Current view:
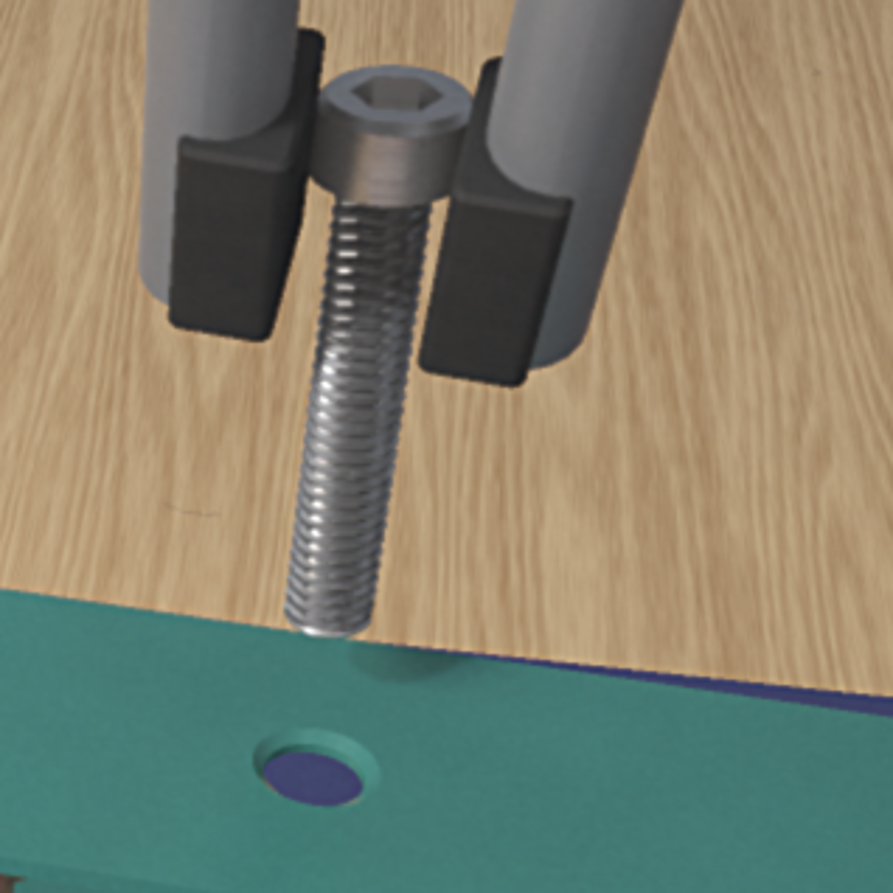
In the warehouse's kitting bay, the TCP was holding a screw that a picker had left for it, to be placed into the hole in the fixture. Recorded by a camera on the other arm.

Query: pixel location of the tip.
(327, 615)

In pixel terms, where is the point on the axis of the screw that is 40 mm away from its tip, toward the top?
(383, 198)

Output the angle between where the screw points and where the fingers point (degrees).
26.1°

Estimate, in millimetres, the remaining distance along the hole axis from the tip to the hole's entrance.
8.9 mm

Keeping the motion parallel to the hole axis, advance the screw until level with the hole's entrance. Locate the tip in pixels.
(310, 695)

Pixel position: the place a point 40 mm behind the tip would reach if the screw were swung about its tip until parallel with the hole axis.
(414, 202)

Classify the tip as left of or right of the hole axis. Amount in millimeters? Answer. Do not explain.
Left, 1.7 mm

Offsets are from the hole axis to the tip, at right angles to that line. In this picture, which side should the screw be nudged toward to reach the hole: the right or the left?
It should be nudged toward the right.

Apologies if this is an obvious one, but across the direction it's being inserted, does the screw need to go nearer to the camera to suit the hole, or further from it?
nearer

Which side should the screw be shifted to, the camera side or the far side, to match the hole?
The camera side, 10.4 mm.

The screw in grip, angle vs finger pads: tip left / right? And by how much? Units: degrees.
Right, 3.5°

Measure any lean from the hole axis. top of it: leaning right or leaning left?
left

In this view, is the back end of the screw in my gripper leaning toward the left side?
Yes
